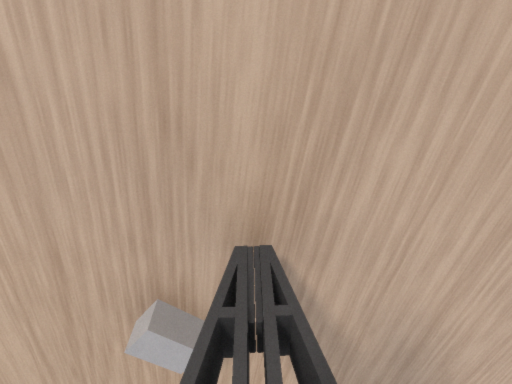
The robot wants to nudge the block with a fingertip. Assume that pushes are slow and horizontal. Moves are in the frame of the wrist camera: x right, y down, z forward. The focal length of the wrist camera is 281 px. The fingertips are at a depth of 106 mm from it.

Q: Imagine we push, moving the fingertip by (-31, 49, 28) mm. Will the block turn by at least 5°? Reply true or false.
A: true
